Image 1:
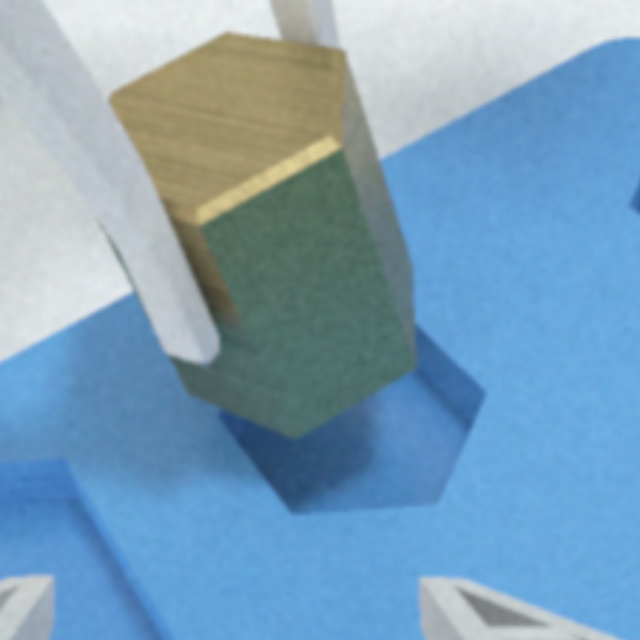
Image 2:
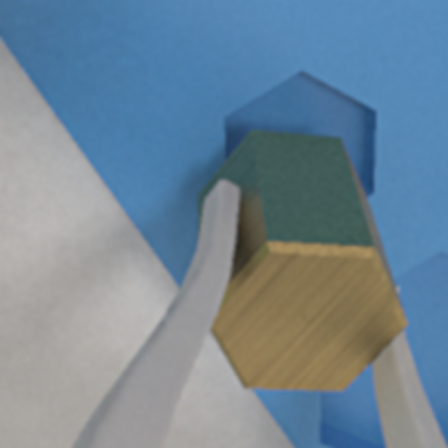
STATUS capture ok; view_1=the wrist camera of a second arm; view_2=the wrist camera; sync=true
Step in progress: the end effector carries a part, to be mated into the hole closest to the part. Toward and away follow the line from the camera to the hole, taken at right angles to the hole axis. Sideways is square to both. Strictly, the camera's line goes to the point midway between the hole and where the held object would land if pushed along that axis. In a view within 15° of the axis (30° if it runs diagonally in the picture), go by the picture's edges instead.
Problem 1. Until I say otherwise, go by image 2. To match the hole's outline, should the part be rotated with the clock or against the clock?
with
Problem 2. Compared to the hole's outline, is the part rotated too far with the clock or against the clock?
against
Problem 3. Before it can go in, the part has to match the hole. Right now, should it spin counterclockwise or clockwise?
clockwise
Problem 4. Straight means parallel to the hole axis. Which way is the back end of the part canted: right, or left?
It's canted left.
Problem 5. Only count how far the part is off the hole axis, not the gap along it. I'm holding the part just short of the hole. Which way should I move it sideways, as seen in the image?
Right.
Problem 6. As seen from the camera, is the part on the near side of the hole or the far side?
far
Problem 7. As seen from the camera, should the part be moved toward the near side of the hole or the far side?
near
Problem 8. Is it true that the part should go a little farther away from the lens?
No
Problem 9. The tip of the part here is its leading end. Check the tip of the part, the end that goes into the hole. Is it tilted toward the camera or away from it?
Toward the camera
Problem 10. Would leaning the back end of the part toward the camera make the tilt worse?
No
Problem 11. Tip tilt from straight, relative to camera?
9° toward the camera.
